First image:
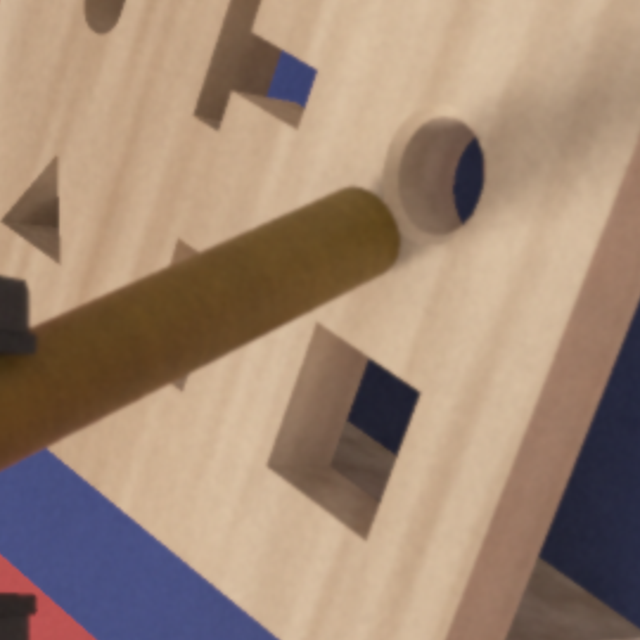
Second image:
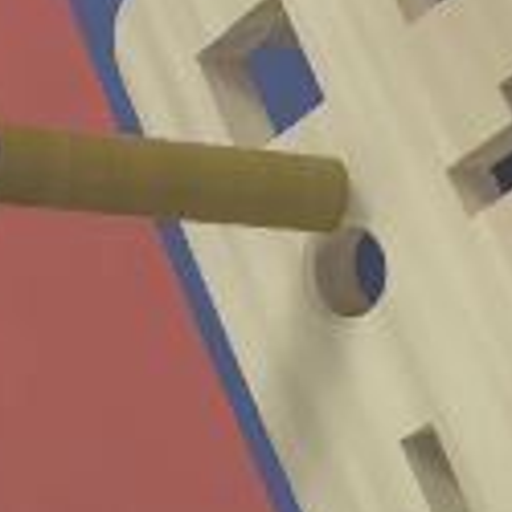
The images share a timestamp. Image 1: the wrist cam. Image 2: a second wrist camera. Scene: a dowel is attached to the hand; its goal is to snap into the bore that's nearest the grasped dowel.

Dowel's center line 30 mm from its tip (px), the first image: (87, 363)
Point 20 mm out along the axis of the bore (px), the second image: (190, 288)
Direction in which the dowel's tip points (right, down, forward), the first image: [0.47, -0.37, 0.80]
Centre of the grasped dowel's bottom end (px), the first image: (361, 232)
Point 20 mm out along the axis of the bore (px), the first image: (225, 141)
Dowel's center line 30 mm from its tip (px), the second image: (20, 165)
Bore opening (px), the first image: (433, 174)
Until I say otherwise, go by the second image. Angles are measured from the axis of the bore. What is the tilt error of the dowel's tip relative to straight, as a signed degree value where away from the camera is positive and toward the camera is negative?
-21°
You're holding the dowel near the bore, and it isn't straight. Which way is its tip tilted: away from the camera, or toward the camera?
toward
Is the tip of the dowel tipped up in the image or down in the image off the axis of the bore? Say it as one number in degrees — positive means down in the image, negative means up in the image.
9
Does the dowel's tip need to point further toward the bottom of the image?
No
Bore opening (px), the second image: (343, 271)
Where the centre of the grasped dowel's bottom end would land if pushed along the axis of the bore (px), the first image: (375, 234)
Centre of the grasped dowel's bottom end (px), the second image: (331, 195)
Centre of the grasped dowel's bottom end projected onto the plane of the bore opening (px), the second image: (341, 194)
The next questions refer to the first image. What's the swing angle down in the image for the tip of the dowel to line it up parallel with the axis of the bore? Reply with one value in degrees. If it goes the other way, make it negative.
20
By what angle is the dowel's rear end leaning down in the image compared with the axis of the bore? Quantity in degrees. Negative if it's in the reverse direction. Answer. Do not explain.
20
